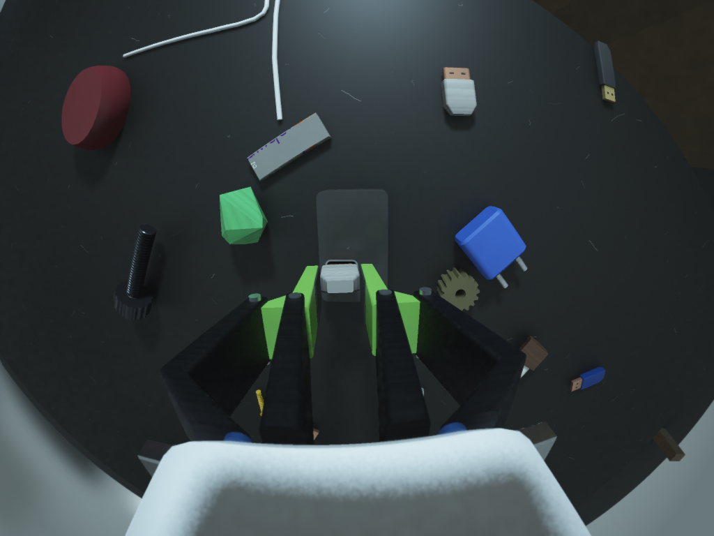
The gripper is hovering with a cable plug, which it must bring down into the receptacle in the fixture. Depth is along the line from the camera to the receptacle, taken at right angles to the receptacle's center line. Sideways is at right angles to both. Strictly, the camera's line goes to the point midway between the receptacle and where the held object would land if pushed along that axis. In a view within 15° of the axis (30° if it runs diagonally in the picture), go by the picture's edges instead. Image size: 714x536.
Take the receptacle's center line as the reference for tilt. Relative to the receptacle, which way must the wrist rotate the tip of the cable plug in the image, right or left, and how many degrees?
Right, 6 degrees

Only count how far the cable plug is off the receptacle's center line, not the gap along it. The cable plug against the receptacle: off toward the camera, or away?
toward the camera

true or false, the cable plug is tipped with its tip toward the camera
false

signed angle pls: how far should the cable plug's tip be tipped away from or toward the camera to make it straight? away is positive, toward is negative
-5°
